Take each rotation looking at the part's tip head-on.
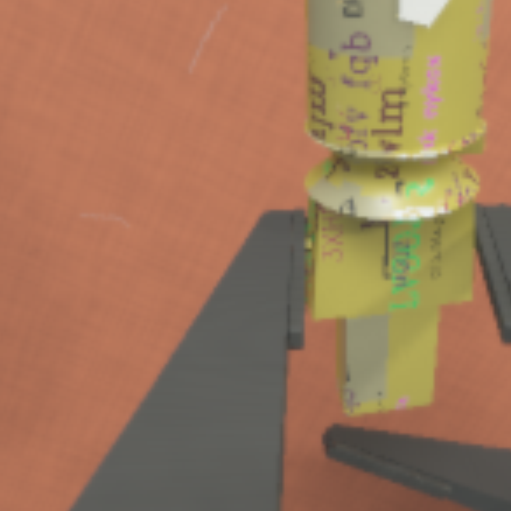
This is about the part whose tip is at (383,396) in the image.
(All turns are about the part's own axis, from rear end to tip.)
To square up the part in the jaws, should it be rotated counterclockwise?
Yes
